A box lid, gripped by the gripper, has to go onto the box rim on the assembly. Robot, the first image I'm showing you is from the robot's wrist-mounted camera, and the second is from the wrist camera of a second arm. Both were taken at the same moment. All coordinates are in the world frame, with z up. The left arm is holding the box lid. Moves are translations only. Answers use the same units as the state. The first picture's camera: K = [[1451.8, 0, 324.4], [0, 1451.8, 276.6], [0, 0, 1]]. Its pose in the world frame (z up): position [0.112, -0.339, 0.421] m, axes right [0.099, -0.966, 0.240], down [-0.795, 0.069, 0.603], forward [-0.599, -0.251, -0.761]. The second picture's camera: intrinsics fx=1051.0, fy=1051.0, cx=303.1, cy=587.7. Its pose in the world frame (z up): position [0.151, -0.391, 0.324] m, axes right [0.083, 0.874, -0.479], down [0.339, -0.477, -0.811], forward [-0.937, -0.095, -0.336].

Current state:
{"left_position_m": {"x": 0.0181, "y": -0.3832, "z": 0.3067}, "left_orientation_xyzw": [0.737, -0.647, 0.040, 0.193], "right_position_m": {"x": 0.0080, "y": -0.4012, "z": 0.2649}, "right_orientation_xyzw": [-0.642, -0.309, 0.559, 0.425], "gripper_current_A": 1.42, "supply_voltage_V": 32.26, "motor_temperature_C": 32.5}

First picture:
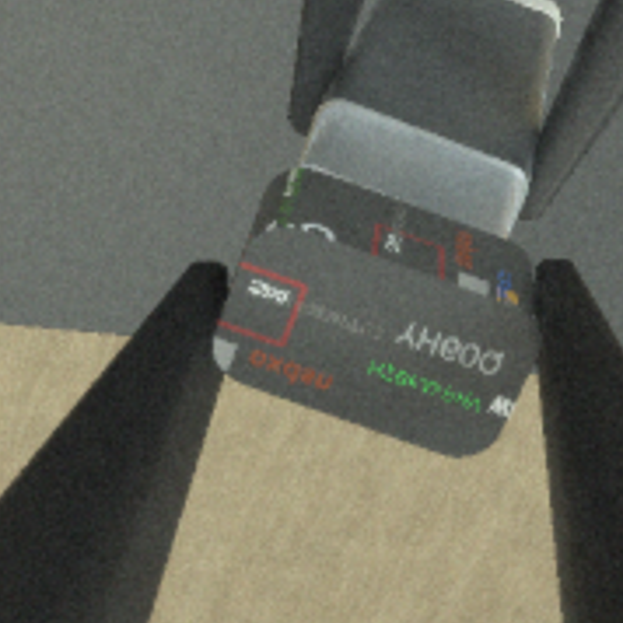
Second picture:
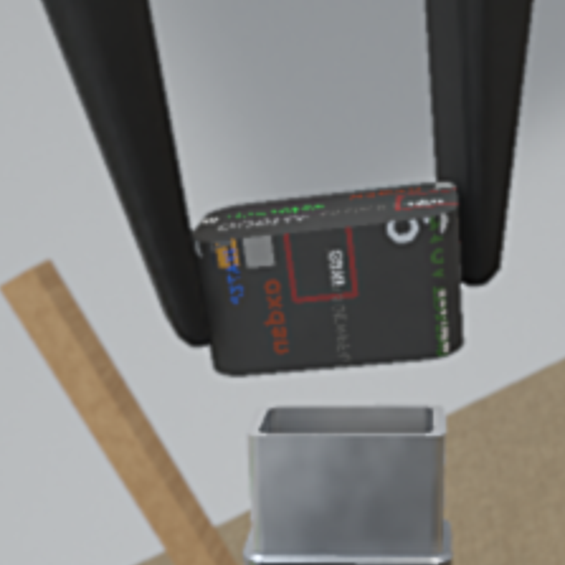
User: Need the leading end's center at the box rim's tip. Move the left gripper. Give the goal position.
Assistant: {"x": 0.0146, "y": -0.3868, "z": 0.2970}
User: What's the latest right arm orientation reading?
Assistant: [-0.642, -0.309, 0.559, 0.425]
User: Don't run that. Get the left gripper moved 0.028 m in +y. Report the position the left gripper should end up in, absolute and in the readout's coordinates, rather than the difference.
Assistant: {"x": 0.0181, "y": -0.3552, "z": 0.3067}
